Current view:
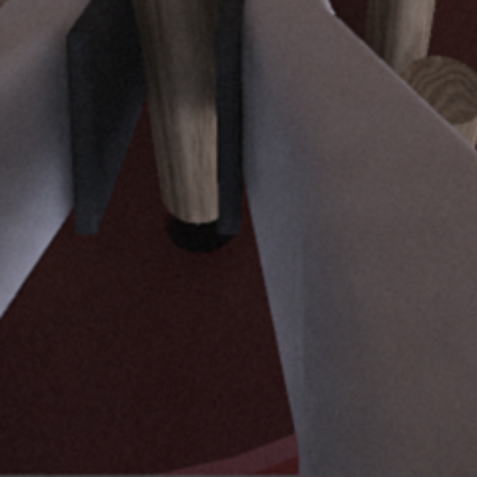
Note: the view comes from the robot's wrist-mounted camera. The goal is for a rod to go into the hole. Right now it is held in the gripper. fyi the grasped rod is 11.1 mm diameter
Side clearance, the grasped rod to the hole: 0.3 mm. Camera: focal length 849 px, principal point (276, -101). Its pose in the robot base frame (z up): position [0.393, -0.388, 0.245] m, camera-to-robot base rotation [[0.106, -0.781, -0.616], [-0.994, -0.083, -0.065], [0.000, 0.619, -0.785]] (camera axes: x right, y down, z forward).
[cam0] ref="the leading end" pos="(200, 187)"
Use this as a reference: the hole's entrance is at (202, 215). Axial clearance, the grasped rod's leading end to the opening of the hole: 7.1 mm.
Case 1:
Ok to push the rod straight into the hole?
Yes. It's lined up and straight, so push it straight in.
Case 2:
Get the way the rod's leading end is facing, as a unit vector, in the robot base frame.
[-0.99, -0.11, 0.00]
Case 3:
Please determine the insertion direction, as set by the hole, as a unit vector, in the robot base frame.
[-0.99, -0.11, 0.00]
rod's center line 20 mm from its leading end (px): (191, 98)
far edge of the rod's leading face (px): (197, 154)
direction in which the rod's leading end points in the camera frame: [0.00, 0.78, 0.62]
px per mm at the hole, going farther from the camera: 6.1
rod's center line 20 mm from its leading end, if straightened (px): (191, 97)
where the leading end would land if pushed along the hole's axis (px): (203, 214)
